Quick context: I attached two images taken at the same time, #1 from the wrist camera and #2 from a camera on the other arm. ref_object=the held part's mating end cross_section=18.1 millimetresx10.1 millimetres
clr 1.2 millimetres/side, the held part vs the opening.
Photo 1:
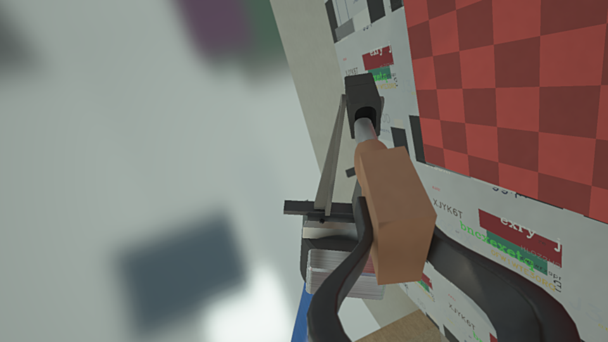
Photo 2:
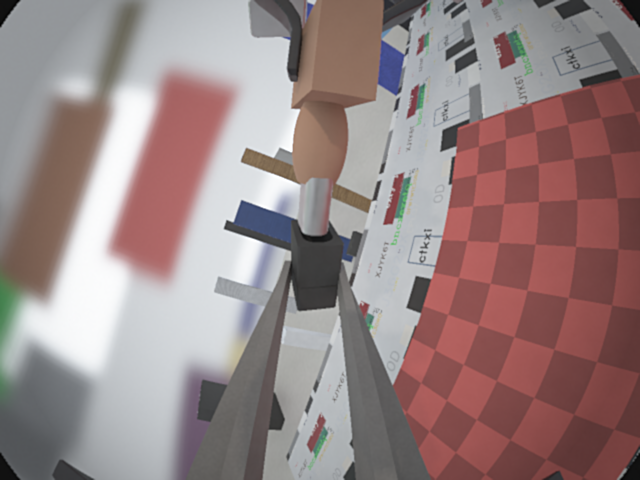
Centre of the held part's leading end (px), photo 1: (362, 130)

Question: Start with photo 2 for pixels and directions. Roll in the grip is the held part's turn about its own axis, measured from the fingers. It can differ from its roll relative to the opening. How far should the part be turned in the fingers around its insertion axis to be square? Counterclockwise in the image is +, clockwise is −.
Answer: -8.9°

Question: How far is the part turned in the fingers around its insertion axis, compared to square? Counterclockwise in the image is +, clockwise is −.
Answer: 8.9°
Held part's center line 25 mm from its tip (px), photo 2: (317, 164)
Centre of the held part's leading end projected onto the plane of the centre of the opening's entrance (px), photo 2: (311, 235)
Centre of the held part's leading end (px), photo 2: (312, 227)
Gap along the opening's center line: 3.6 mm

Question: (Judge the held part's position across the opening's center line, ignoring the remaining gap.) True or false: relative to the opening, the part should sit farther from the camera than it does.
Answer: True
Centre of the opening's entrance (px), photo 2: (315, 231)

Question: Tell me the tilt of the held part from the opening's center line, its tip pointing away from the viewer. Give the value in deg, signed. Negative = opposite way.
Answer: -3.5

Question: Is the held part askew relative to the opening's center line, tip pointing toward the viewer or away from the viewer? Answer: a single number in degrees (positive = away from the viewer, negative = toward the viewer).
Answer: -3.5
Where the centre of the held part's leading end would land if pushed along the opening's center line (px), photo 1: (361, 126)
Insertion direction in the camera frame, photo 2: [-0.06, 0.89, 0.46]
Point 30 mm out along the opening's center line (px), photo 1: (373, 155)
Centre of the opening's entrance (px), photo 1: (365, 121)
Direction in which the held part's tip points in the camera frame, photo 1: [-0.02, -0.69, 0.73]
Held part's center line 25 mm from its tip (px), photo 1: (371, 156)

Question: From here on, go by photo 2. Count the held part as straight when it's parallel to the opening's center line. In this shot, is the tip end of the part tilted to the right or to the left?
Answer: It's tilted to the left.

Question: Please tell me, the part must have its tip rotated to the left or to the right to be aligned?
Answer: To the right.
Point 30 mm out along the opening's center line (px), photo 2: (319, 159)
